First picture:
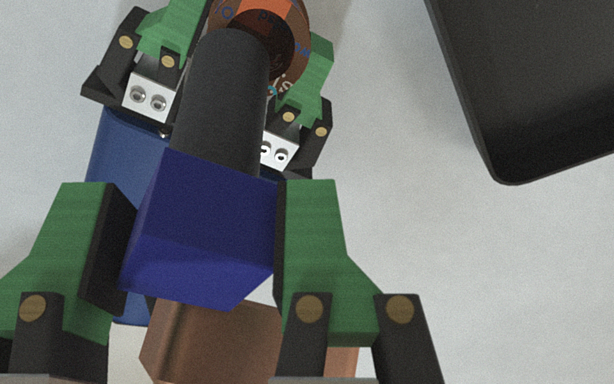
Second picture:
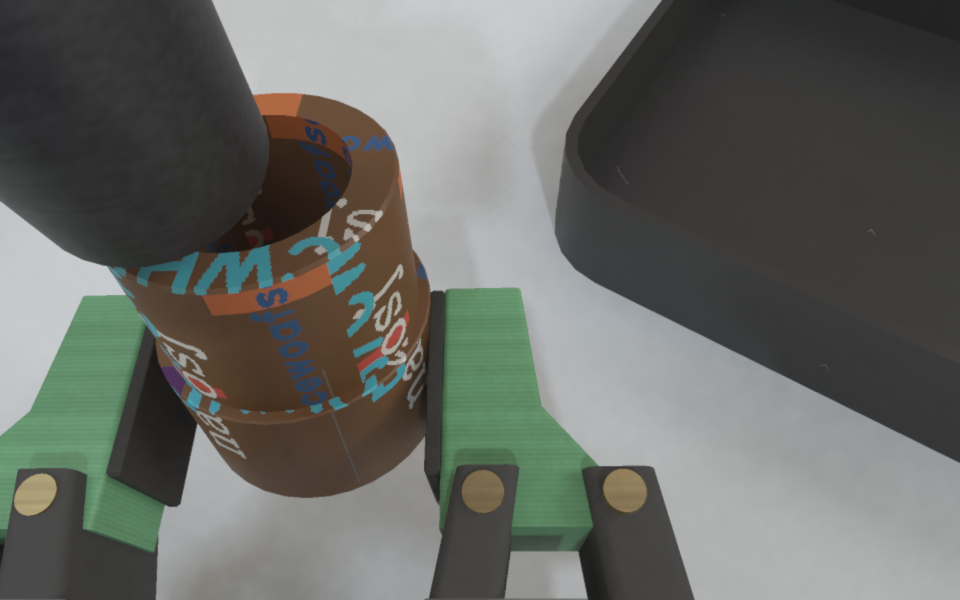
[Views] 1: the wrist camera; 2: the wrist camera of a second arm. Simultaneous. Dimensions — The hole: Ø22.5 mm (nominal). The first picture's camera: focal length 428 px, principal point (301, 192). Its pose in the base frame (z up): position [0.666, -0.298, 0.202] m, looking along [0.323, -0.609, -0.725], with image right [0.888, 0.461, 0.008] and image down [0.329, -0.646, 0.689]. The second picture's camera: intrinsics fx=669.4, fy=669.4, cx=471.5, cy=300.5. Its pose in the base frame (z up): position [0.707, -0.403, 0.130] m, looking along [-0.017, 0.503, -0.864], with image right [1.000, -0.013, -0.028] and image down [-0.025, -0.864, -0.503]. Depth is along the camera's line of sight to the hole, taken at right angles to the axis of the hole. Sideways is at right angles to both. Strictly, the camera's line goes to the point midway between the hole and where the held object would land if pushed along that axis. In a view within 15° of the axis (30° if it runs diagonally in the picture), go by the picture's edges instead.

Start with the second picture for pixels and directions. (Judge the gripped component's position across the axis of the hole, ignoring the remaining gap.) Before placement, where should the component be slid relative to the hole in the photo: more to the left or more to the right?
It should be slid more to the right.
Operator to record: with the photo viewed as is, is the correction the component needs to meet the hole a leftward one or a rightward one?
Rightward
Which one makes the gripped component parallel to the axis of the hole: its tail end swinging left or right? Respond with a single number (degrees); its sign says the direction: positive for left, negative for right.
-5.6
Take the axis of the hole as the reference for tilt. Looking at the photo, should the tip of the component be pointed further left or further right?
It should be pointed further left.
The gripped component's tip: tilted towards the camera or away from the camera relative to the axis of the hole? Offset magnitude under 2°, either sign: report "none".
Away
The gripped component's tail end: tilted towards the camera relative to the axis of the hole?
Yes
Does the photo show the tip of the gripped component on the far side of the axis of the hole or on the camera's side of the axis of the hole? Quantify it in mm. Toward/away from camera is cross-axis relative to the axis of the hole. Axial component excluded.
Camera's side, 1.9 mm
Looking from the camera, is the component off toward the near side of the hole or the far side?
Near side
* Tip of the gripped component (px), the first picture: (232, 61)
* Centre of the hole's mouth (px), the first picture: (258, 47)
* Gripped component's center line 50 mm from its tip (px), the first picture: (207, 199)
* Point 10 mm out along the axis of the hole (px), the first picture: (258, 57)
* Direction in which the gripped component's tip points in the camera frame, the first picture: [0.02, -0.81, 0.59]
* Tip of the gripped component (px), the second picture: (148, 158)
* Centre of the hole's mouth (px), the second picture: (246, 177)
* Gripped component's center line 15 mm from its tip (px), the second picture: (60, 44)
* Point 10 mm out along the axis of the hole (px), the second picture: (214, 94)
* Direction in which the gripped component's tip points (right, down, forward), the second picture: [-0.03, 0.35, 0.94]
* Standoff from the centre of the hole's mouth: 7.0 mm
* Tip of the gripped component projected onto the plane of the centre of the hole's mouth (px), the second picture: (176, 213)
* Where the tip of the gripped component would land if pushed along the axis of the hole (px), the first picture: (233, 54)
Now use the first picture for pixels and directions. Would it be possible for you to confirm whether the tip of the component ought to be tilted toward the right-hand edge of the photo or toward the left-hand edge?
It ought to be tilted toward the left-hand edge.
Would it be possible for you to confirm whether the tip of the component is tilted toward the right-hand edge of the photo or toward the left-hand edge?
It is tilted toward the right-hand edge.
